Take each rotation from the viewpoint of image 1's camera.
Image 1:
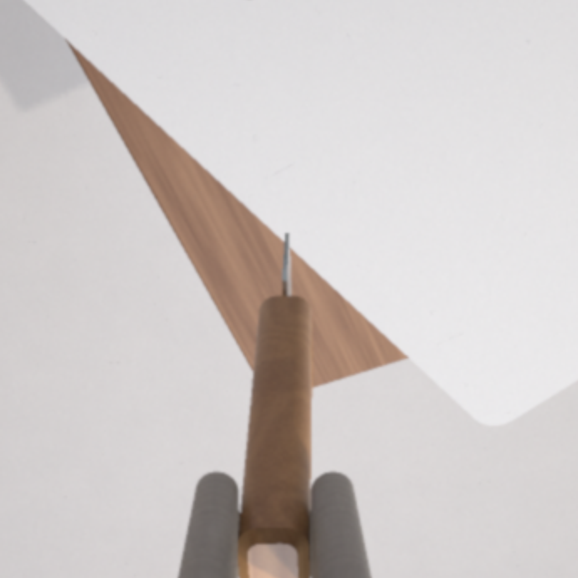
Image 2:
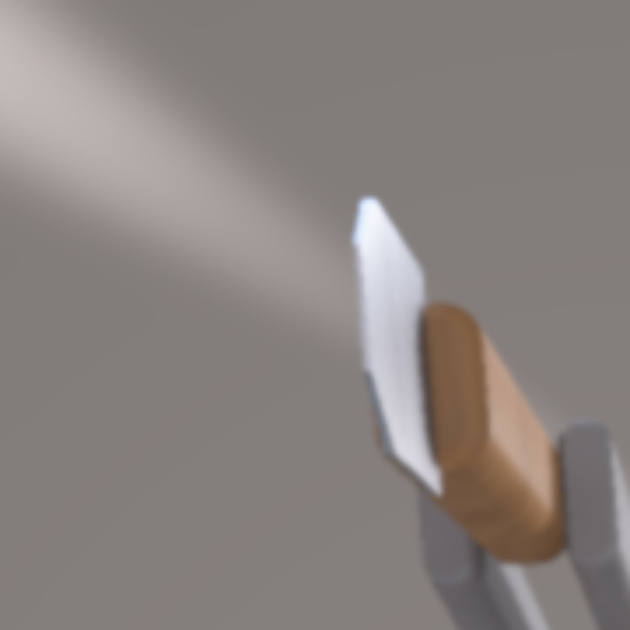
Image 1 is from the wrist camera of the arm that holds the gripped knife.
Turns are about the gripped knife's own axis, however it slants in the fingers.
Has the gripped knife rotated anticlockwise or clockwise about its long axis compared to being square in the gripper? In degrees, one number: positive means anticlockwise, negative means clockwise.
2

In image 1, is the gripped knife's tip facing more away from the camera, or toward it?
away

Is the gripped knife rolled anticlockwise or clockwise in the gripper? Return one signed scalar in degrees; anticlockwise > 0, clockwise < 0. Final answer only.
2
